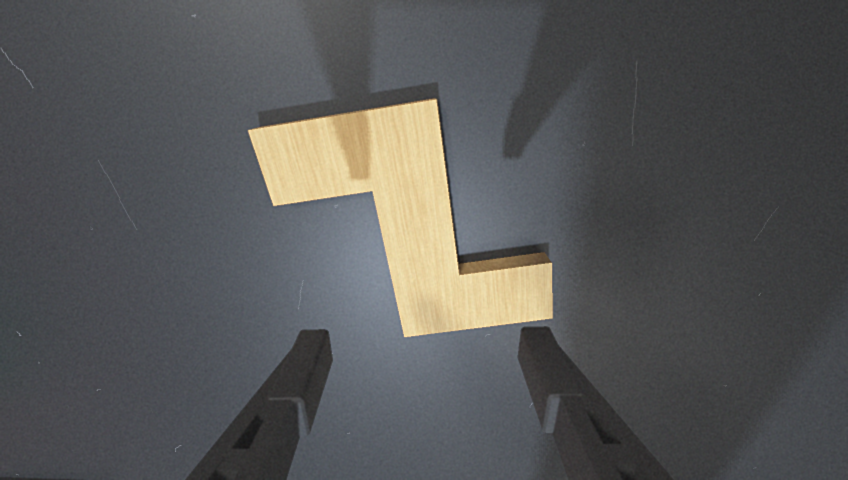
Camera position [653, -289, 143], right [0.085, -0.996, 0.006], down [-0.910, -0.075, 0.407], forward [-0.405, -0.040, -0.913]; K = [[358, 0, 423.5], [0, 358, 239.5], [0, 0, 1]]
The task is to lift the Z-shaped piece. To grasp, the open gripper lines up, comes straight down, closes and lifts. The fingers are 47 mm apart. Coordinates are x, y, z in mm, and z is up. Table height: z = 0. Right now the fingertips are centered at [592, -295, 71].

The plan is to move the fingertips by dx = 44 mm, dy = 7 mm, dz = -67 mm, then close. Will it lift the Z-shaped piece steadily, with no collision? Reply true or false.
false

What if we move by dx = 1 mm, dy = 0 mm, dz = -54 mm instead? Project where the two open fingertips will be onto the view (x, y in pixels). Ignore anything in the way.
[363, 248] and [484, 247]

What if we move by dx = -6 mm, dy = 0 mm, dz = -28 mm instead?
[351, 302] and [494, 300]

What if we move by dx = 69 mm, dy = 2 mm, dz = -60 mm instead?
[363, 52] and [507, 50]
